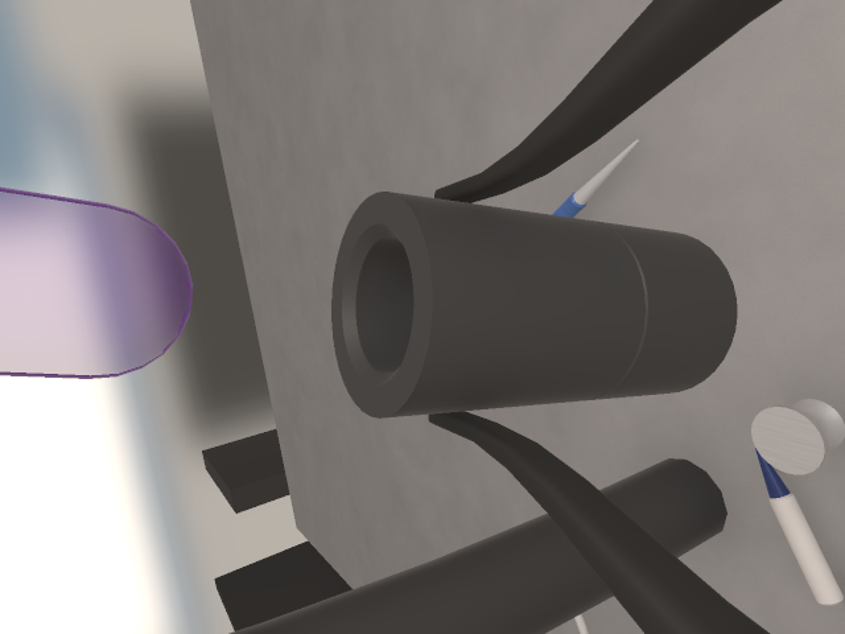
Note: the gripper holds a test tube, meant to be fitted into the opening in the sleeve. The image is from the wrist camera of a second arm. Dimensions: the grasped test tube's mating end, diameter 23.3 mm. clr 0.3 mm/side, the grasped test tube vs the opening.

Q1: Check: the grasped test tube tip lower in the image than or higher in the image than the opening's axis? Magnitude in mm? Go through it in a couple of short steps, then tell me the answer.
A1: Tip at [190, 300], opening at [373, 305]
Gap along the axis ≈ 30.0 mm
Pushed straight in, it lands at [380, 305]
Its miss has a component of 0.2 px toward the bottom of the picture
Scale that way ≈ 5.85 px/mm
Offset = 0.2 / 5.85 = 0.0 mm
Answer: 0.0 mm

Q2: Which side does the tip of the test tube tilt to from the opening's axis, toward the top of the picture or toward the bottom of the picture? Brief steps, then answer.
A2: Tip at [190, 300]
20 mm back along its center line: [21, 283]
If it were straight, that would be at [19, 295]
The difference has a component of 12.1 px toward the top of the picture
At about 7.97 px/mm, that's 12.1 / 7.97 = 1.5 mm
Its back end leans asin(1.5 / 20) = 4° that way, so its tip points toward the bottom of the picture
Answer: Down

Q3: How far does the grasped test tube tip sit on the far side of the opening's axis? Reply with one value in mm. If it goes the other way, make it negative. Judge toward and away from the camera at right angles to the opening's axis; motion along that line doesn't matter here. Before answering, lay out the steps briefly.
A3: Tip at [190, 300], opening at [373, 305]
Gap along the axis ≈ 30.0 mm
Pushed straight in, it lands at [380, 305]
Its miss has a component of 6.7 px to the near side
Scale that way ≈ 2.6 px/mm
Offset = 6.7 / 2.6 = 2.6 mm
Answer: -2.6

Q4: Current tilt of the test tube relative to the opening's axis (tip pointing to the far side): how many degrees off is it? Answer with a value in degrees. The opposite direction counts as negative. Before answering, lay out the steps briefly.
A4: Tip at [190, 300]
20 mm back along its center line: [21, 283]
If it were straight, that would be at [19, 295]
The difference has a component of 1.3 px to the far side
At about 0.73 px/mm, that's 1.3 / 0.73 = 1.8 mm
Its back end leans asin(1.8 / 20) = 5° that way, so its tip points to the near side
Answer: -5
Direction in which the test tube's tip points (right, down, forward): [0.90, 0.09, 0.43]
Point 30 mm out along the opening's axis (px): [188, 300]
